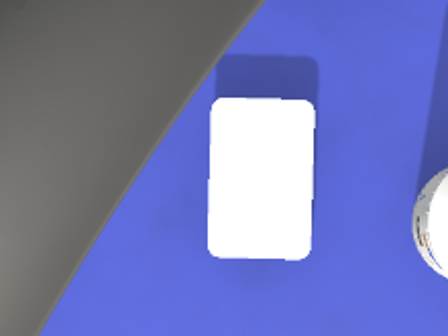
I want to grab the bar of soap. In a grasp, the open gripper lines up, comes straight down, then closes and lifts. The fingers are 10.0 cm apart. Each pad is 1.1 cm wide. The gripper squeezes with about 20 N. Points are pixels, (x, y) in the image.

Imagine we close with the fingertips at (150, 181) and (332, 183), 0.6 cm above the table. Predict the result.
It's held firmly, and lifts cleanly.
